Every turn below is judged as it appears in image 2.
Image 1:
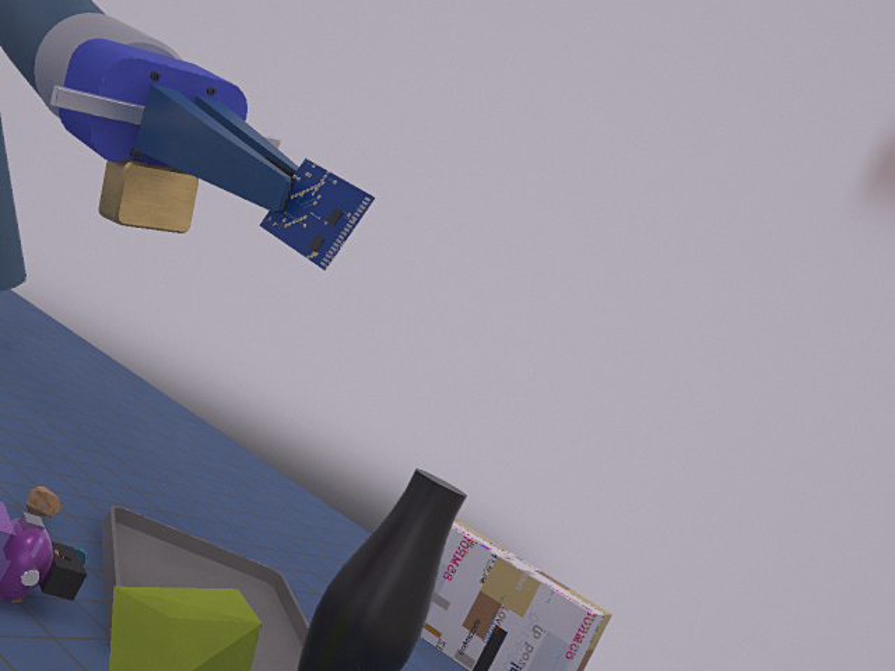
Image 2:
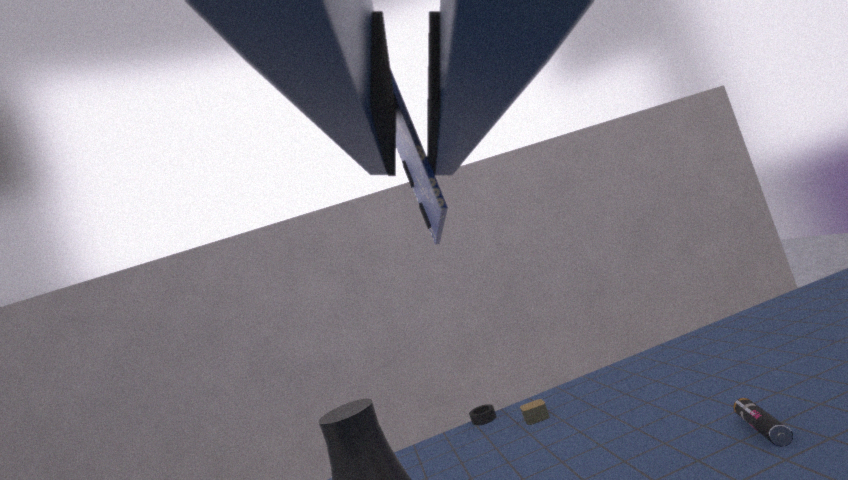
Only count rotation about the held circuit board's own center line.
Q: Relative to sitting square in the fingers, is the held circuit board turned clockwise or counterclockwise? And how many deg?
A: counterclockwise, 22 deg

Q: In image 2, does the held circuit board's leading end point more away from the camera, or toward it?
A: away

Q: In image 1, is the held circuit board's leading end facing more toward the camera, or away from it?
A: toward

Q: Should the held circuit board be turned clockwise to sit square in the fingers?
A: yes
